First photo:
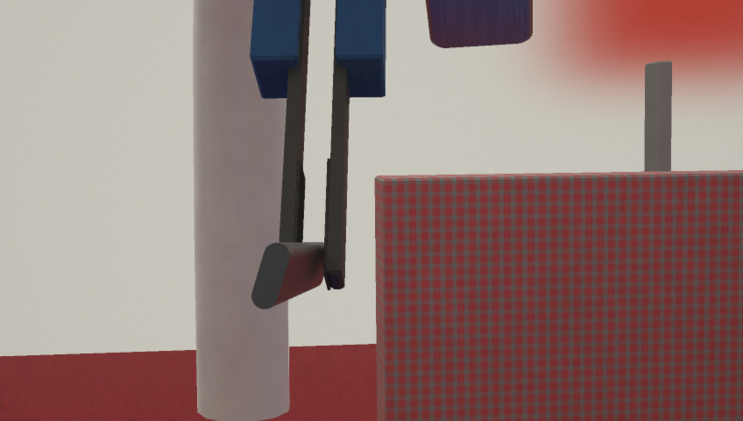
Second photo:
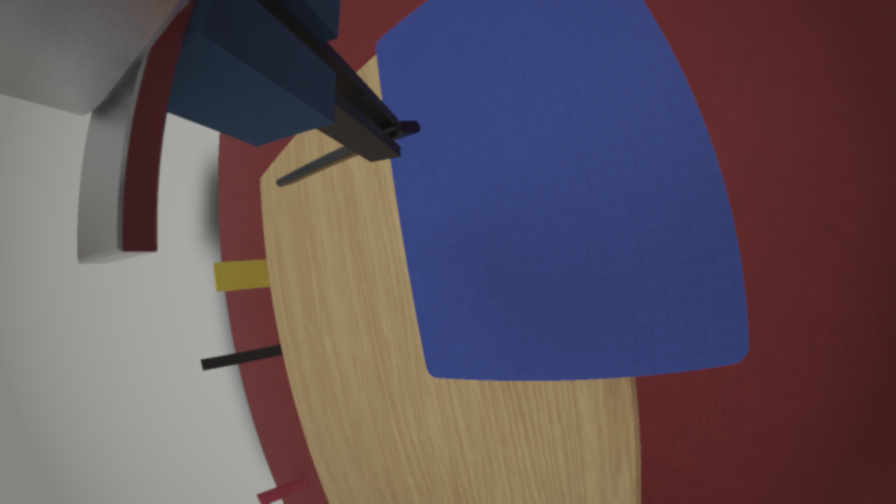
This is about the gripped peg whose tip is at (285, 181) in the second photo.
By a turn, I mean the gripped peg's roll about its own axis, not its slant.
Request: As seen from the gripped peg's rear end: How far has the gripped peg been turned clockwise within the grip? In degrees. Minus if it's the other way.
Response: -17

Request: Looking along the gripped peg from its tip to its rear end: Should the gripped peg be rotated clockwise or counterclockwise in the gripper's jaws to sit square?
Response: Counterclockwise

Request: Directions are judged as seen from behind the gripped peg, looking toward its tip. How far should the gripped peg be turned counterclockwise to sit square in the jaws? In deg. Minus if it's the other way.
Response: -17

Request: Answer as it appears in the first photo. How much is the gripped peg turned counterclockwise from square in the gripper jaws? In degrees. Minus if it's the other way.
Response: -17
